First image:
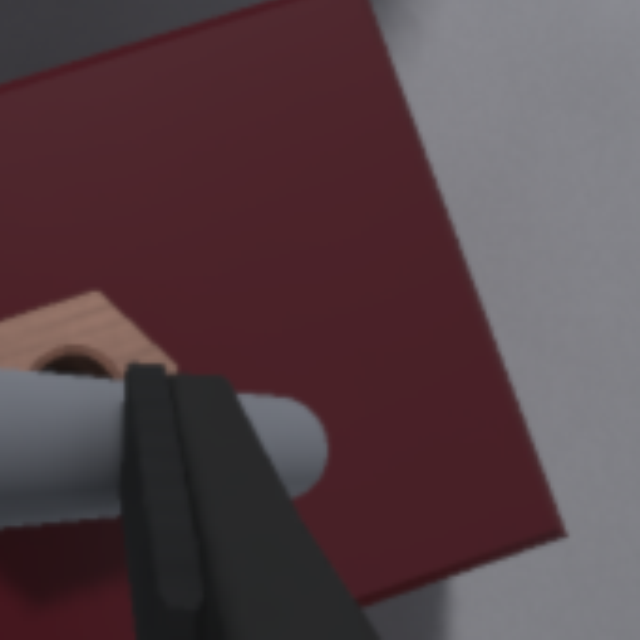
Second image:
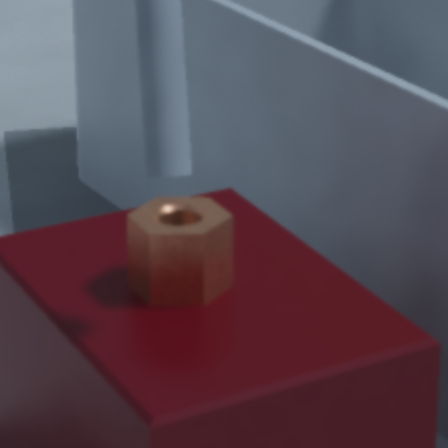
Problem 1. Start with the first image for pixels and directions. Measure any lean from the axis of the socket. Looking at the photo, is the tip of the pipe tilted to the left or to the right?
To the right.
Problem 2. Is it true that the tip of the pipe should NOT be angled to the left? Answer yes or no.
no
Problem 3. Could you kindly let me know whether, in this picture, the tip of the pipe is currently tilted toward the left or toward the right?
The tip is tilted toward the right.
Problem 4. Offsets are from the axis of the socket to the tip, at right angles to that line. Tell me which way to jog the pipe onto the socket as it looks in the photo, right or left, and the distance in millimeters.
Left, 13 millimeters
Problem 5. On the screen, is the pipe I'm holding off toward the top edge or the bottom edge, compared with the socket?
bottom
